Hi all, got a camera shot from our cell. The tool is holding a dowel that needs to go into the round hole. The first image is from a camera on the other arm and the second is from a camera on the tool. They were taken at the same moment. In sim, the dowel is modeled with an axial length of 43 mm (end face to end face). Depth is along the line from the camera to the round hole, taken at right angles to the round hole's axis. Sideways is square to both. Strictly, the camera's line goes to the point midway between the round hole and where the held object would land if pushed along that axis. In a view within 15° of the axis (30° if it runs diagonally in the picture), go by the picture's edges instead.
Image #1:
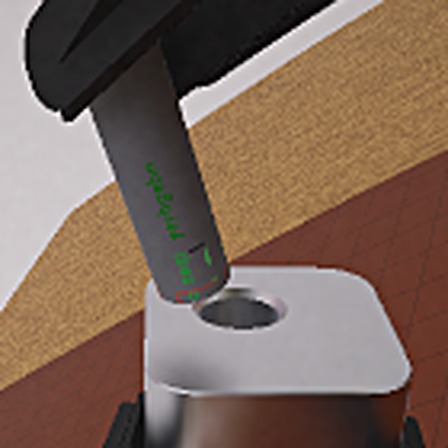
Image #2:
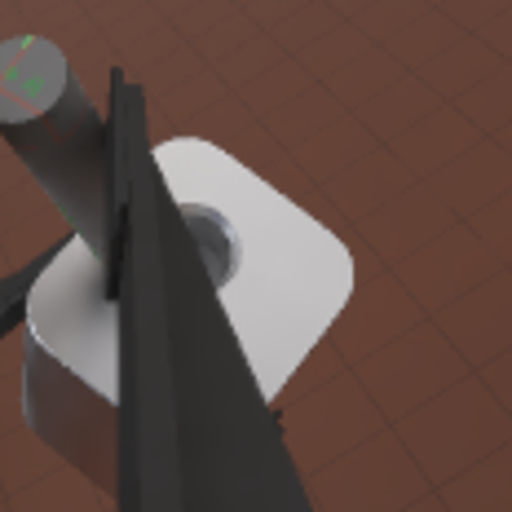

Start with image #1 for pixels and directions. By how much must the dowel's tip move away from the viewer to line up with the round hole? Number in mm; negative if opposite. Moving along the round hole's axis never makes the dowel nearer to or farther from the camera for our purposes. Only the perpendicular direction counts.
8
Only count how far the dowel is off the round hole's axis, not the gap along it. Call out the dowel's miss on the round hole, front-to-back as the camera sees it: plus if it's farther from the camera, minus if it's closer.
-8 mm
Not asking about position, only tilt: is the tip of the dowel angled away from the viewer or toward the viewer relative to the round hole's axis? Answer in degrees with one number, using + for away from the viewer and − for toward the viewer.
13.4
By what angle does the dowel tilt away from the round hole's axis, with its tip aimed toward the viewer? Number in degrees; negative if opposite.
-13.4
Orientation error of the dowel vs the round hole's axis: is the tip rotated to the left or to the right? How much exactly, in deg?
Right, 15.0 degrees
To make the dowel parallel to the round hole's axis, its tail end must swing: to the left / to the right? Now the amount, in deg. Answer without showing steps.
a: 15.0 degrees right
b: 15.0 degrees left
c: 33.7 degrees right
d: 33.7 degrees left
a
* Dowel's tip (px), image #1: [193, 279]
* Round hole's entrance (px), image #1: [239, 307]
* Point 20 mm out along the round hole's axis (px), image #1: [244, 179]
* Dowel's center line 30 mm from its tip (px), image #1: [128, 87]
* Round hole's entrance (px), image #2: [192, 249]
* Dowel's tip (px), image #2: [126, 233]
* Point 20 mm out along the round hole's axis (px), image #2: [214, 190]
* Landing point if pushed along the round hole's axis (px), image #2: [121, 255]
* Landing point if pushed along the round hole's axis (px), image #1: [193, 330]
